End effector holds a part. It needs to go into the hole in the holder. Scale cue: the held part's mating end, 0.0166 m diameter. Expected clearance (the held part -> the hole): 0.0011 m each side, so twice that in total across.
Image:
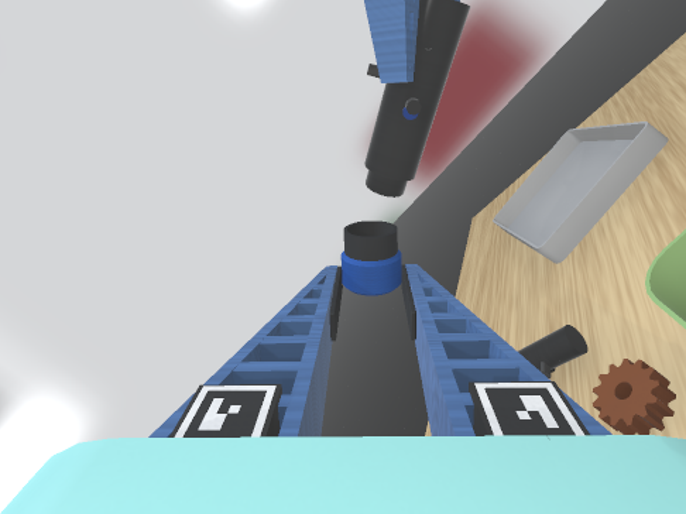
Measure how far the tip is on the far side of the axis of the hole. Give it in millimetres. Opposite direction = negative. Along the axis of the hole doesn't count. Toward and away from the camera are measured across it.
9
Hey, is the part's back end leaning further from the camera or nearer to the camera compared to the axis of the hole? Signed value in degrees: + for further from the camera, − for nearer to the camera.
-9
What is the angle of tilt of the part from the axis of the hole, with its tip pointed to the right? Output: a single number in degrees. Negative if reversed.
-16
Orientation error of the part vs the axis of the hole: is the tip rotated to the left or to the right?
left
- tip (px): (384, 188)
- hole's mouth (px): (370, 228)
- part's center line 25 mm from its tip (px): (401, 131)
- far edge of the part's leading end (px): (384, 181)
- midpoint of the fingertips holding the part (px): (415, 82)
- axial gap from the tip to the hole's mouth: 14 mm
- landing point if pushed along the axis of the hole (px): (384, 221)
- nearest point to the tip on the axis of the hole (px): (369, 194)
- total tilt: 19°
